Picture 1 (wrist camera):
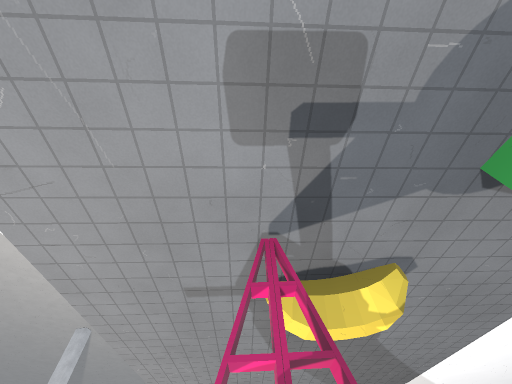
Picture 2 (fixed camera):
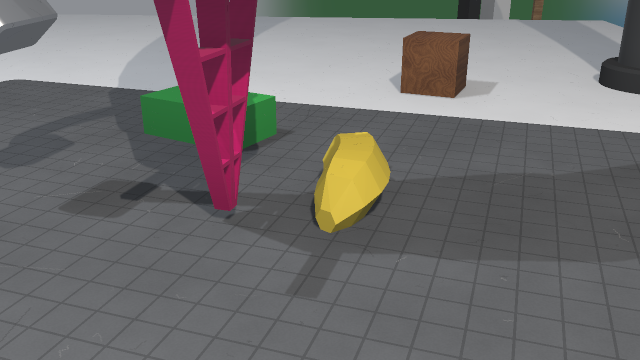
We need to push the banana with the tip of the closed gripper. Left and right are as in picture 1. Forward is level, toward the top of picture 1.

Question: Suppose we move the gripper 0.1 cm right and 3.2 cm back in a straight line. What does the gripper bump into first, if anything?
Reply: Nothing
